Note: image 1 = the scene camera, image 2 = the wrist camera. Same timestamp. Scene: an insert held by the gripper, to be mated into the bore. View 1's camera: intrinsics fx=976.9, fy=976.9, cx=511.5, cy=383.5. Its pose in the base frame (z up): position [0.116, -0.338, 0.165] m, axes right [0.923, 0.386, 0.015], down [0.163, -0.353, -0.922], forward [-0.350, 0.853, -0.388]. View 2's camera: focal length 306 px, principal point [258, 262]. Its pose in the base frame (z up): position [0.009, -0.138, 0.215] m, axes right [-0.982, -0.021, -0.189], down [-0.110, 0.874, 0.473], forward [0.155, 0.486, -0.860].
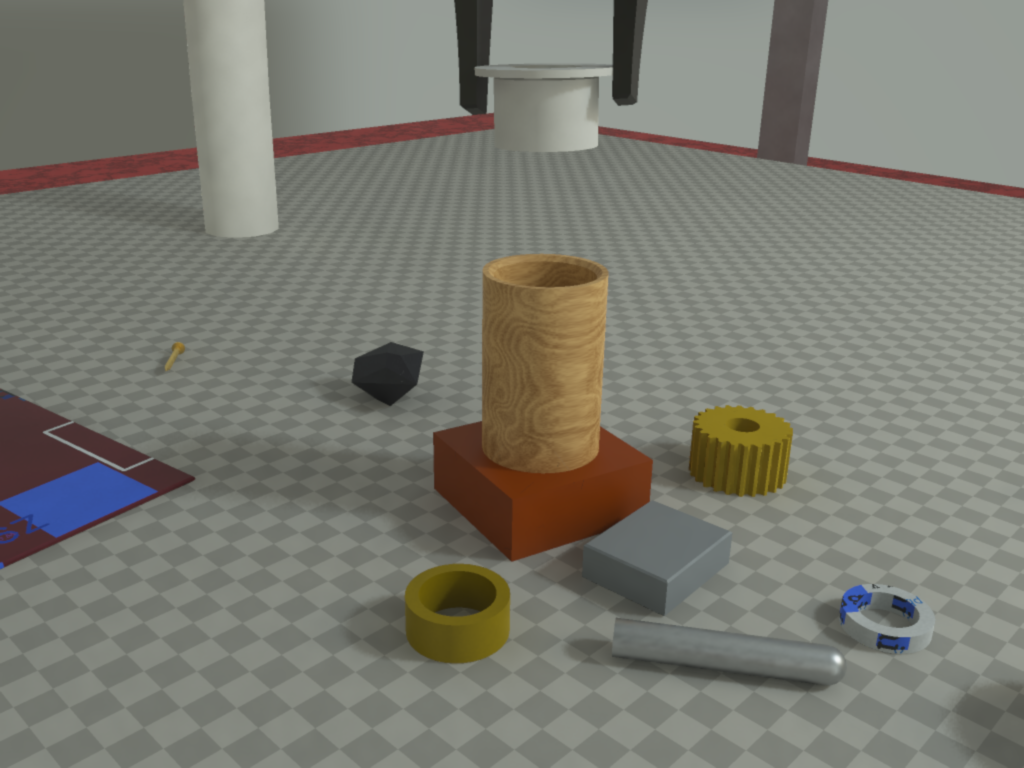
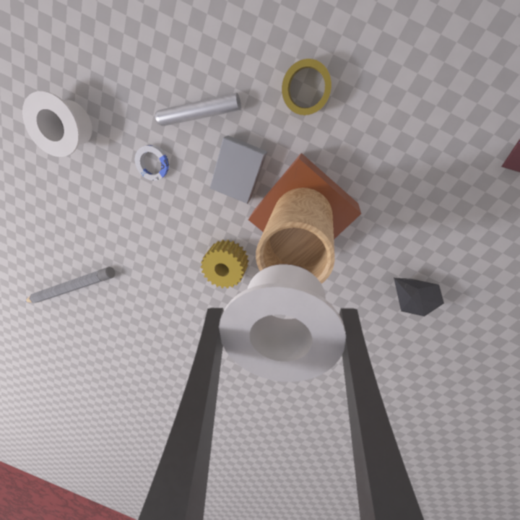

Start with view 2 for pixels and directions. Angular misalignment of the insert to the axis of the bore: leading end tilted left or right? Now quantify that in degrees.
2 deg left
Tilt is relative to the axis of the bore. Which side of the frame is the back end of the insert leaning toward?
Right
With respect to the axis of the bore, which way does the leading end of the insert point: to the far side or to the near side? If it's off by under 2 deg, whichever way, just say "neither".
neither
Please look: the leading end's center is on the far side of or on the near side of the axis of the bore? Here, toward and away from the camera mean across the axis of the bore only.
Near side
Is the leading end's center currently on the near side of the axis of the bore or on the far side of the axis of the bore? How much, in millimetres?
3.0 mm to the near side
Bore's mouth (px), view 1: [545, 270]
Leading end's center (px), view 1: [546, 145]
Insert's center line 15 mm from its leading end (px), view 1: [546, 91]
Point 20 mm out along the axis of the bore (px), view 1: [547, 205]
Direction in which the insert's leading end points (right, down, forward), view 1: [0.01, 0.94, 0.35]
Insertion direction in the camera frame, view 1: [-0.02, 0.92, 0.39]
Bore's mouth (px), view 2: [294, 258]
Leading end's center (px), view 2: [285, 298]
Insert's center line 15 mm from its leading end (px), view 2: [282, 325]
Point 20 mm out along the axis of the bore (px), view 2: [290, 280]
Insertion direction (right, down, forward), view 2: [0.19, -0.47, 0.86]
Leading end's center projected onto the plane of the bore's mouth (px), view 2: [294, 253]
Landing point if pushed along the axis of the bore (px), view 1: [542, 273]
